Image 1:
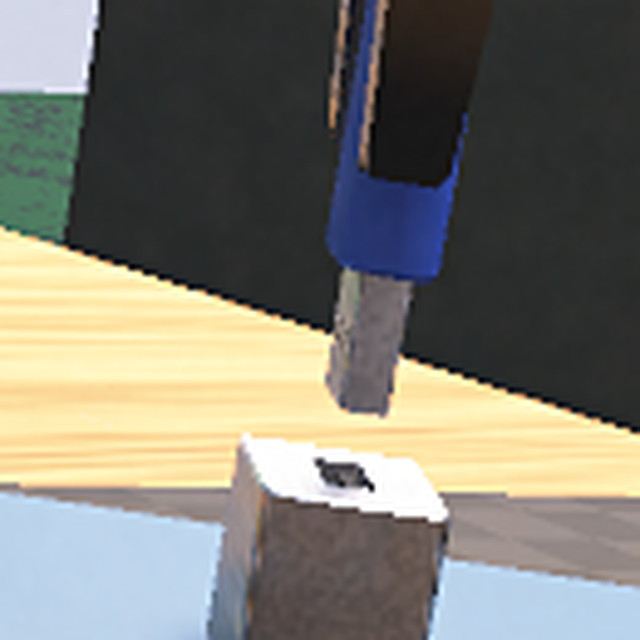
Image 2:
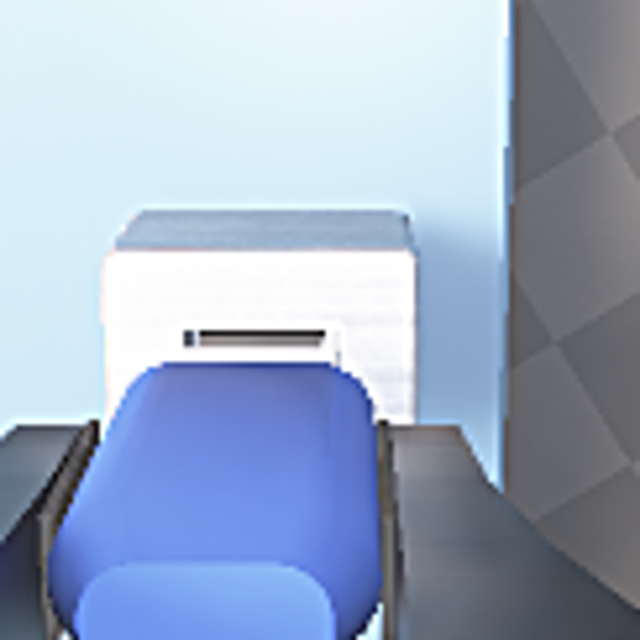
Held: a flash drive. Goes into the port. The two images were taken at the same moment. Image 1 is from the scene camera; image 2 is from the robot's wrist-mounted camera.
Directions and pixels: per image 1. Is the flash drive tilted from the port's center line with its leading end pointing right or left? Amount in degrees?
0 degrees
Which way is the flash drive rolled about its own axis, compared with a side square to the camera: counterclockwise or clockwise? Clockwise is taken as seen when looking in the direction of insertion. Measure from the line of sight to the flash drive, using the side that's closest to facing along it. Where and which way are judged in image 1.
Counterclockwise
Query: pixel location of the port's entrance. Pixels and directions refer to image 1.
(343, 474)
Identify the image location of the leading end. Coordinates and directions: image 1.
(355, 402)
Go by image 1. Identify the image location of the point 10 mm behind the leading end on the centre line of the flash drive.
(376, 287)
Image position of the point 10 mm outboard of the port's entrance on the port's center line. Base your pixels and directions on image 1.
(363, 360)
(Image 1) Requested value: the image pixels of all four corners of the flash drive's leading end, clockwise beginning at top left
(323, 386), (372, 393), (388, 419), (338, 411)
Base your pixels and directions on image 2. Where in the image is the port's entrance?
(260, 357)
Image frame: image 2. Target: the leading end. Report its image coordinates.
(256, 378)
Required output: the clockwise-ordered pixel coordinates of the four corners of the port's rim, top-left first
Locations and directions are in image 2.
(180, 326), (340, 326), (340, 386), (182, 386)
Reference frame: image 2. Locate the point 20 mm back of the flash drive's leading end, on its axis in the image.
(240, 455)
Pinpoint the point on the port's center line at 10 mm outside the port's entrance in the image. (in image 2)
(254, 390)
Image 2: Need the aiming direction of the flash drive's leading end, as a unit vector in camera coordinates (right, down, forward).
[0.00, -0.30, 0.96]
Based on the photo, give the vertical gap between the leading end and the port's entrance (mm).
6
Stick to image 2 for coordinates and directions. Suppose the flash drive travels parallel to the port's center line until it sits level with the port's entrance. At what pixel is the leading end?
(260, 357)
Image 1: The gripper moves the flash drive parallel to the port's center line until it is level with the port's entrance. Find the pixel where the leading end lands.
(342, 474)
